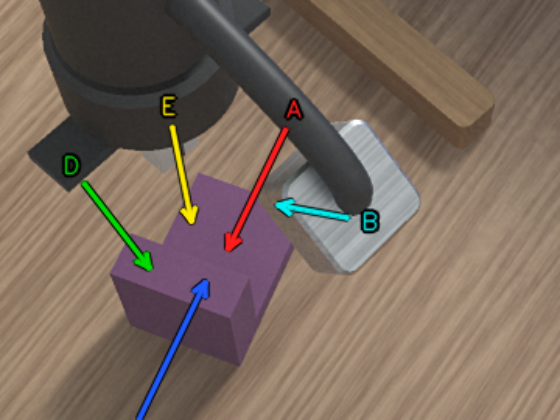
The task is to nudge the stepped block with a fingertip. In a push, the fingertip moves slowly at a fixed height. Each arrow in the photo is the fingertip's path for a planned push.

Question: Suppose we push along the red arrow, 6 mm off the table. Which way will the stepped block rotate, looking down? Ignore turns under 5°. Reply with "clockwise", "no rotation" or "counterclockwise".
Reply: no rotation

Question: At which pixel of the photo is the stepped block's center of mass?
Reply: [203, 281]

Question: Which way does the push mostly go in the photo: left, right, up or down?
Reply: down

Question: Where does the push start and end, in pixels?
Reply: From [285, 129] to [228, 248]
